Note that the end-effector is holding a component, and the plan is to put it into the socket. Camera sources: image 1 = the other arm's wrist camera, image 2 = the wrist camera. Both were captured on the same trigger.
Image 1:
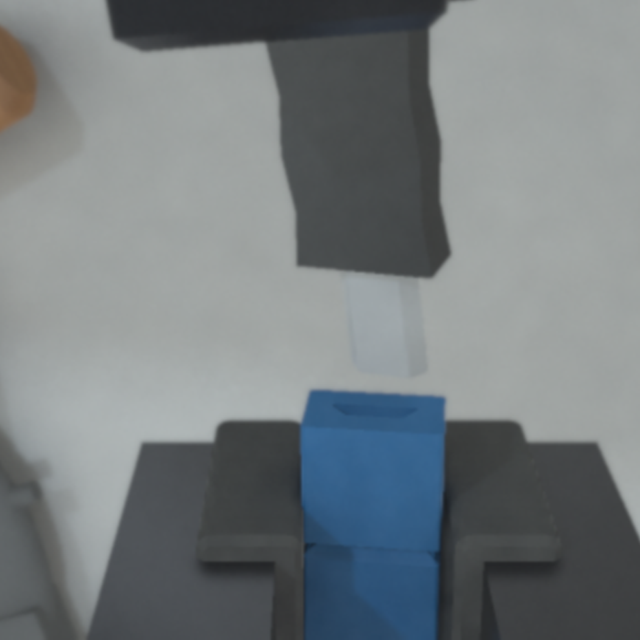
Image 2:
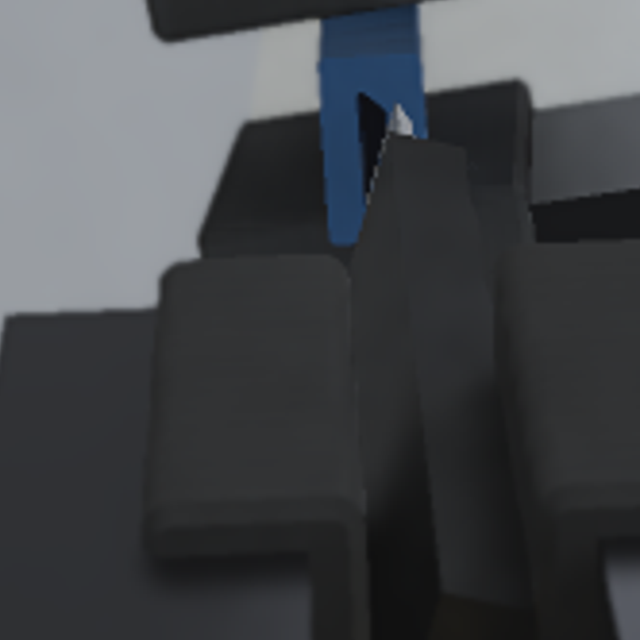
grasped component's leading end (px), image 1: x=386, y=371
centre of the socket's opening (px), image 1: x=374, y=410
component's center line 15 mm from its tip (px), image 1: x=360, y=147
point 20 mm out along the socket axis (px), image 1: x=377, y=112
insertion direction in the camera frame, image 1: [0.01, 0.93, 0.36]
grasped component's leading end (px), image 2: x=391, y=155
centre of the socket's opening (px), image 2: x=375, y=149
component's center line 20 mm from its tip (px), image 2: x=417, y=378
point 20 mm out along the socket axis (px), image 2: x=374, y=313
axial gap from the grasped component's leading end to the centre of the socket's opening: 3.4 mm
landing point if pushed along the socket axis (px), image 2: x=391, y=132
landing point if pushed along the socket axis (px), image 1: x=386, y=418
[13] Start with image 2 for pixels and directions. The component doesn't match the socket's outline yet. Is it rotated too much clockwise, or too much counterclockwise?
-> It's rotated too much clockwise.
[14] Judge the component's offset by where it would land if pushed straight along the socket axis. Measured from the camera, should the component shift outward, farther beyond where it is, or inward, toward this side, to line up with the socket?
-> Outward
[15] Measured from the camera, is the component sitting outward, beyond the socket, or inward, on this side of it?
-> Inward
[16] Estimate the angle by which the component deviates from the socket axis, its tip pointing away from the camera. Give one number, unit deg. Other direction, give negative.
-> -6
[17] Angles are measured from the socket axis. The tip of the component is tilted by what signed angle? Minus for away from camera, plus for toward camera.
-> +6°
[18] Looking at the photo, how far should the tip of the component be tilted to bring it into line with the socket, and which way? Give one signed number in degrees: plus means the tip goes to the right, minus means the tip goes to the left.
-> 3°
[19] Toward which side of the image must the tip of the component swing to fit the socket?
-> Right
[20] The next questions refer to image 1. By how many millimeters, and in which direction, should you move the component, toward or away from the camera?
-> 0.8 mm away from the camera
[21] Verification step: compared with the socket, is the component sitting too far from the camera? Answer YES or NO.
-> NO
